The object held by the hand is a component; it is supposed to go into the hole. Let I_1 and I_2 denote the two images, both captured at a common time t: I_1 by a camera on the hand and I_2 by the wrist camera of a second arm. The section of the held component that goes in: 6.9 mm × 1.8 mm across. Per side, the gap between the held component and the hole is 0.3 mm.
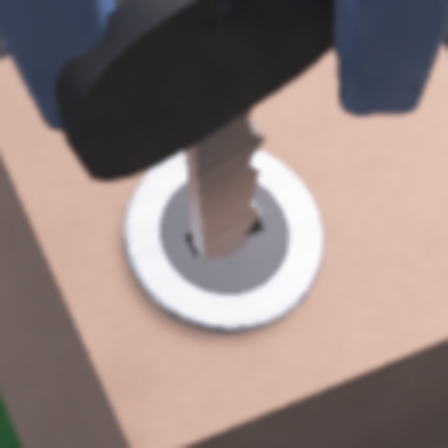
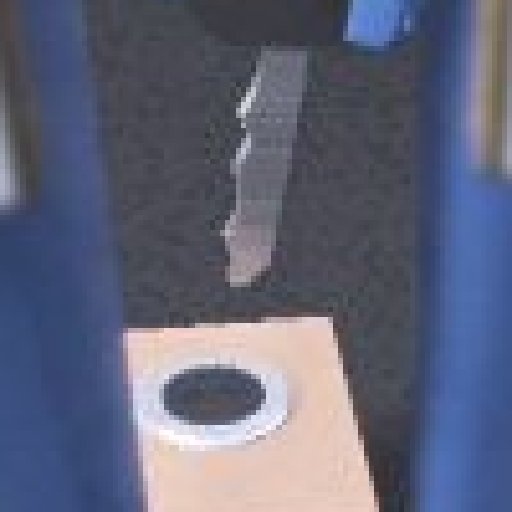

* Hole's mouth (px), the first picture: (224, 232)
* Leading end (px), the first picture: (232, 242)
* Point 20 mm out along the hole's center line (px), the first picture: (255, 147)
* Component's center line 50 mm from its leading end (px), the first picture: (218, 16)
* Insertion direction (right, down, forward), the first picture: [-0.11, 0.52, 0.85]
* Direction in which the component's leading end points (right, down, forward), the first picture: [0.05, 0.48, 0.88]
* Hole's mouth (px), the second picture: (213, 395)
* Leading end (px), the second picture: (237, 280)
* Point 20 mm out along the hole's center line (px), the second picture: (208, 256)
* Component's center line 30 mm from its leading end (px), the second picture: (276, 61)
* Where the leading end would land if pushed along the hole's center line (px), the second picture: (239, 368)
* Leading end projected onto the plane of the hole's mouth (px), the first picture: (212, 294)

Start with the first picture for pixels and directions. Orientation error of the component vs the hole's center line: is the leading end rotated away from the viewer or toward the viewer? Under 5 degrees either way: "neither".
Away

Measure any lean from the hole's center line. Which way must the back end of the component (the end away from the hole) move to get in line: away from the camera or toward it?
Away from the camera

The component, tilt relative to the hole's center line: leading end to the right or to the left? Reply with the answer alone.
Right

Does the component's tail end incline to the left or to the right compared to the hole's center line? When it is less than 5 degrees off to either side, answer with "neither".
Left

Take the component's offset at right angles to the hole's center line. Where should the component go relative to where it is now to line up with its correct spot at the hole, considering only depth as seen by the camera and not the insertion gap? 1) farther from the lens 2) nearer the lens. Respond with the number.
1

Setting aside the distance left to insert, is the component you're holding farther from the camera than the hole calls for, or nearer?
Nearer

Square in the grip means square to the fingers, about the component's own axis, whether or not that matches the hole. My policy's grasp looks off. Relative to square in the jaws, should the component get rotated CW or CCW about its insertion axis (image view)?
CW

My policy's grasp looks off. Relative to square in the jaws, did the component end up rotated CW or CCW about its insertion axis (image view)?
CCW

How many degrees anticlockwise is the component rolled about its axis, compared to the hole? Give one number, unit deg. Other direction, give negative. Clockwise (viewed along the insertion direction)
9

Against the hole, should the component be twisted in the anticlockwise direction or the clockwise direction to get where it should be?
clockwise
